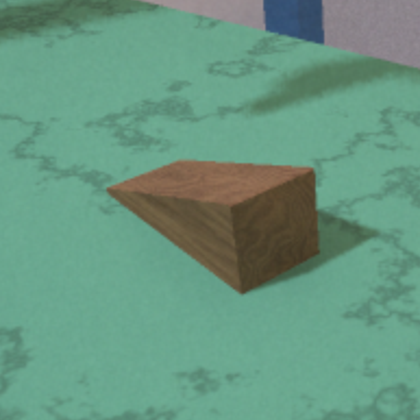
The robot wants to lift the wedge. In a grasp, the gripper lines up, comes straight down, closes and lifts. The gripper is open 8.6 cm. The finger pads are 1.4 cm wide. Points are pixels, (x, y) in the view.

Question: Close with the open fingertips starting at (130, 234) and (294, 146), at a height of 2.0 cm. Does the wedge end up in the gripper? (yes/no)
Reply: yes
